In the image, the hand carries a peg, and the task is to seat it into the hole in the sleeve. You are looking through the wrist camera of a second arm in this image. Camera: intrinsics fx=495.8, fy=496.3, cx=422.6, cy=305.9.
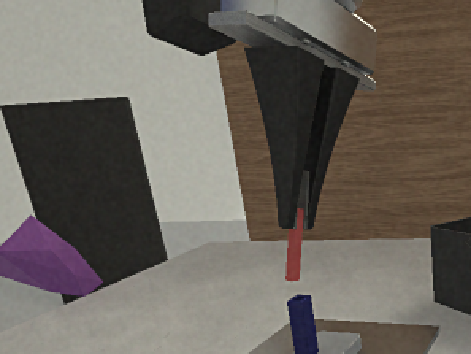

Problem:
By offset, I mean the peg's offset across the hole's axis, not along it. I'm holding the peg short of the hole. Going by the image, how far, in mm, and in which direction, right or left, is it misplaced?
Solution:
2.1 mm, left
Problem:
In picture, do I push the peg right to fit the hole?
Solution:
Yes
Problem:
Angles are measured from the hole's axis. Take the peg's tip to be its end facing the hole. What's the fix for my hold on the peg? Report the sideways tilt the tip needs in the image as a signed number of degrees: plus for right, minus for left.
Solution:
11°
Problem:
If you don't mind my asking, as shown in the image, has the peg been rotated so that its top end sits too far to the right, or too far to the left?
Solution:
Its top end sits 11° too far to the right.
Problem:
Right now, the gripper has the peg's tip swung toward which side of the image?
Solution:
Left
